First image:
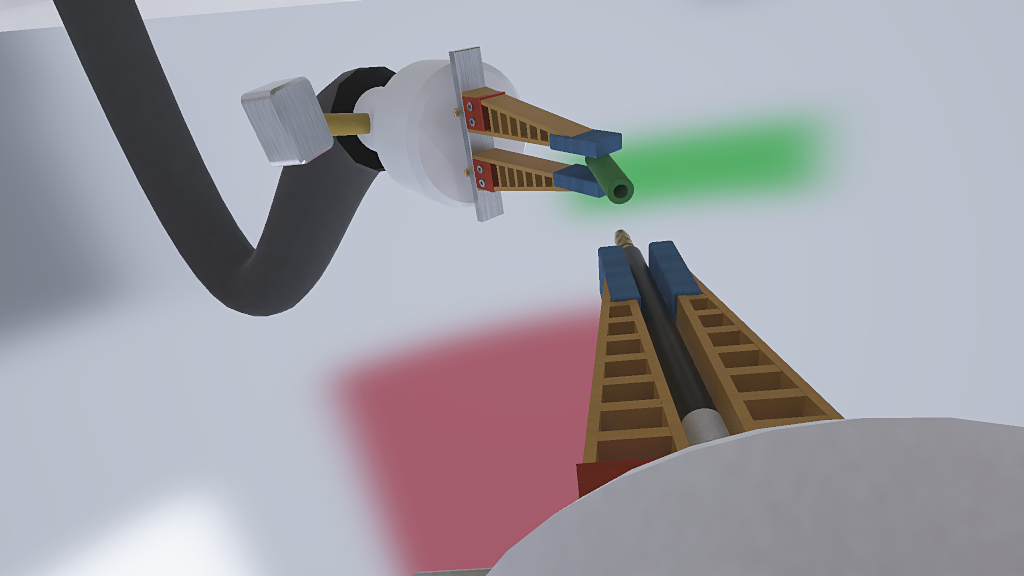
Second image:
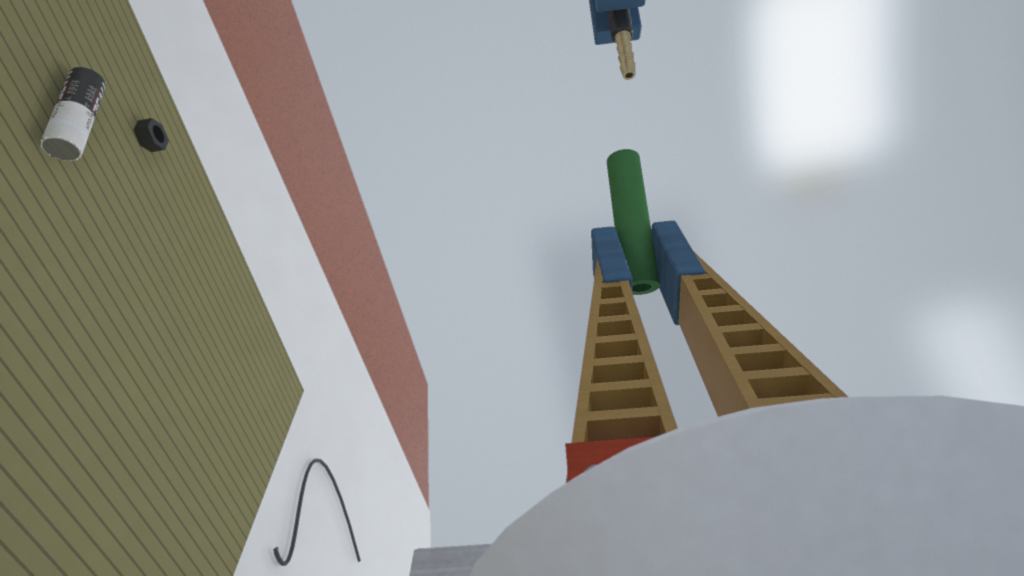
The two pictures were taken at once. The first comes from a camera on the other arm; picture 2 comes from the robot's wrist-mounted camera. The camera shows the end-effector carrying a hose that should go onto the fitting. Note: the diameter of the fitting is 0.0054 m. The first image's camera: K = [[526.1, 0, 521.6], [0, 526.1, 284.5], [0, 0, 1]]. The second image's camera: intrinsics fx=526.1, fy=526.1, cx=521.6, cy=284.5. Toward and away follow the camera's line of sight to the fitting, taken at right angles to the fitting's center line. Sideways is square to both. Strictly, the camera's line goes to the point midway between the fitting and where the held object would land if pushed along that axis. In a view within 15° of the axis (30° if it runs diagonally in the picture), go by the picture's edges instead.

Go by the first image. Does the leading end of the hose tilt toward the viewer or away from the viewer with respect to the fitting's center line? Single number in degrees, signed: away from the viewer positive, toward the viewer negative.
2.7
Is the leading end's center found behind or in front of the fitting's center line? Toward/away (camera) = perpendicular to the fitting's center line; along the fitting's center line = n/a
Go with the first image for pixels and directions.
in front
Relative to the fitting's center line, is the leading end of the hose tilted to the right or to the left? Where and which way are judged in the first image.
right
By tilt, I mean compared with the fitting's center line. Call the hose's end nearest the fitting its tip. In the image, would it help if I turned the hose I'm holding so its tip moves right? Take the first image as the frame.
No
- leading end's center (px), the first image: (620, 191)
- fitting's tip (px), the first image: (620, 235)
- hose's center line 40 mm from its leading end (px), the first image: (598, 161)
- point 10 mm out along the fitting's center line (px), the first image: (615, 224)
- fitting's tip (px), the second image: (629, 75)
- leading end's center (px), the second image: (622, 159)
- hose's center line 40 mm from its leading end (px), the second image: (638, 270)
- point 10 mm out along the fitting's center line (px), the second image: (633, 99)
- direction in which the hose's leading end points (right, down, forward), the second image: [-0.04, -0.91, 0.41]
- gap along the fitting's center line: 28 mm
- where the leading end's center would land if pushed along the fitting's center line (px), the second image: (612, 87)
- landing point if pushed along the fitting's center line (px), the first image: (635, 219)
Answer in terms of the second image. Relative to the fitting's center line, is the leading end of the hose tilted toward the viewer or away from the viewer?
away
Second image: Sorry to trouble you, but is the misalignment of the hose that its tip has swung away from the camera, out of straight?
Yes
